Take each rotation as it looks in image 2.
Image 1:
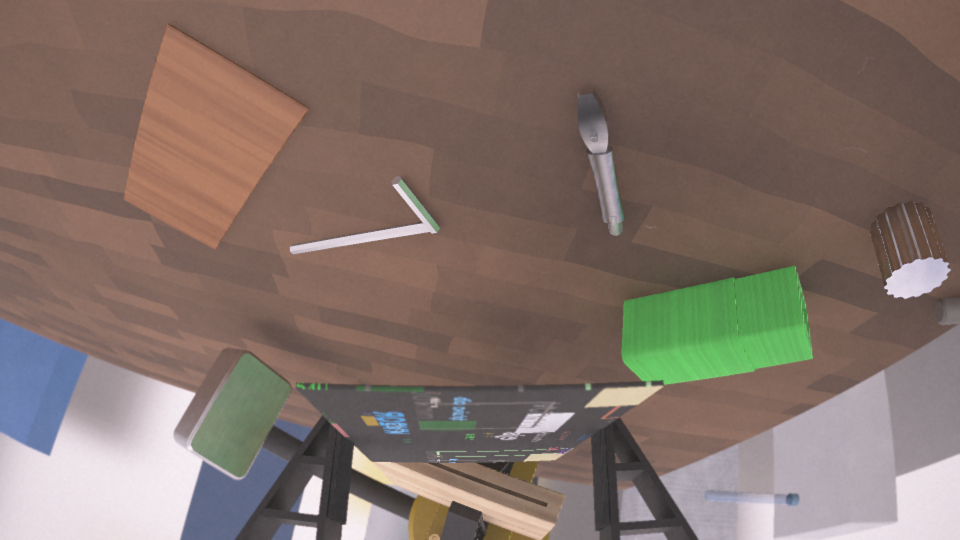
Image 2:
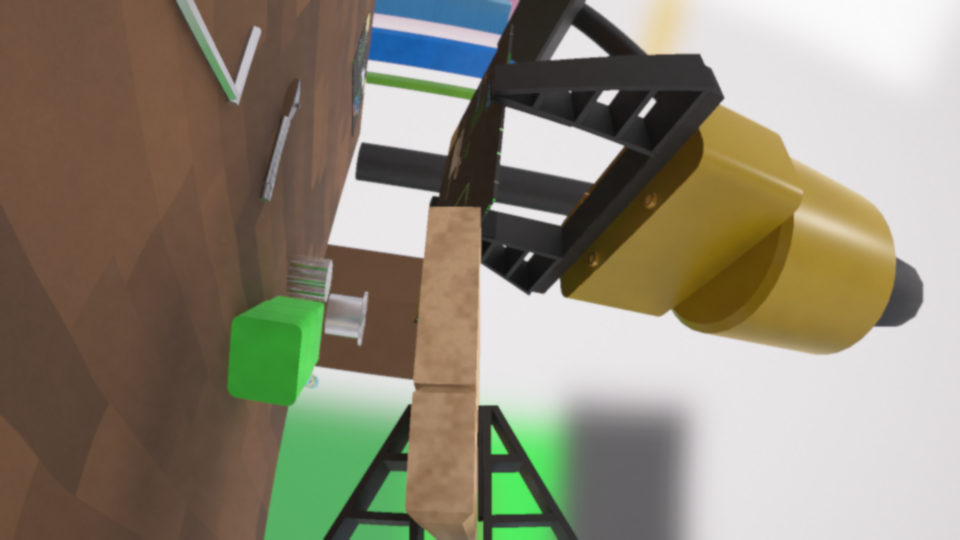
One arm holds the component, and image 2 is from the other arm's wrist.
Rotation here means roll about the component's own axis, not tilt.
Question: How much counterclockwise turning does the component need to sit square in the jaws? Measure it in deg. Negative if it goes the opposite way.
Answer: 2
